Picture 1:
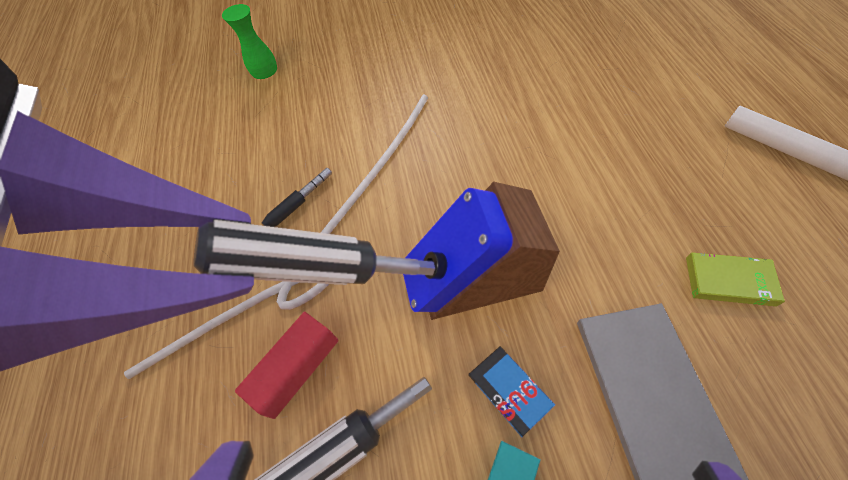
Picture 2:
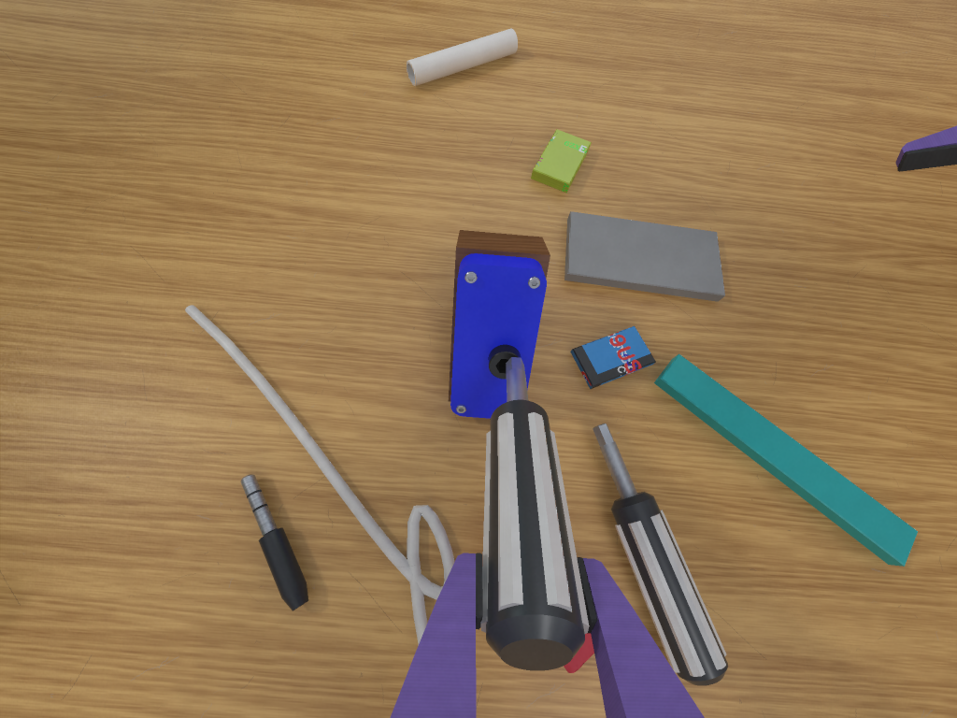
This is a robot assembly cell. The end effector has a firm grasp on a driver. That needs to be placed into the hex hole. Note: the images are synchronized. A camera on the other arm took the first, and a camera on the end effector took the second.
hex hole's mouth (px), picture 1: (429, 265)
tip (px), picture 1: (431, 268)
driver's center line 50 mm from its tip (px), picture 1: (342, 260)
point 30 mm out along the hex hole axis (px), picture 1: (380, 261)
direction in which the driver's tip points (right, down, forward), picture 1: [0.84, 0.11, 0.53]
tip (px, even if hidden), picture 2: (515, 363)
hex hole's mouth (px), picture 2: (505, 366)
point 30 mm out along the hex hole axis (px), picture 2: (508, 409)
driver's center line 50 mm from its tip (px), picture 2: (520, 444)
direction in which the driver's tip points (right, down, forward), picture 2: [0.04, -0.54, 0.84]
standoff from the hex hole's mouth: 1.5 mm
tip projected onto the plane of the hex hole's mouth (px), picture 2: (514, 361)
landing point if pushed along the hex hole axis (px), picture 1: (434, 268)
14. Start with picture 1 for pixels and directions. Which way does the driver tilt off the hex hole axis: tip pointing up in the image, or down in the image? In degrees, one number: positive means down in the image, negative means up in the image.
+1
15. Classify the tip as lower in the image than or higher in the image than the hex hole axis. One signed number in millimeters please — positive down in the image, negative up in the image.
+1.8
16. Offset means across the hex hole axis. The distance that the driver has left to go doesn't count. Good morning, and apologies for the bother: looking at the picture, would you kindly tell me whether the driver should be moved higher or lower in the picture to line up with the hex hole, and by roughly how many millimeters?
Higher, by 1.8 mm
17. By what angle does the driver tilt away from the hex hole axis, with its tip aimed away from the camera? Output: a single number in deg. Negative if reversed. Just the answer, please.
-1
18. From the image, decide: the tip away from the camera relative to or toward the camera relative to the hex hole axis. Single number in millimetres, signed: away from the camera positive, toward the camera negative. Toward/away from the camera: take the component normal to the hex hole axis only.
-4.5
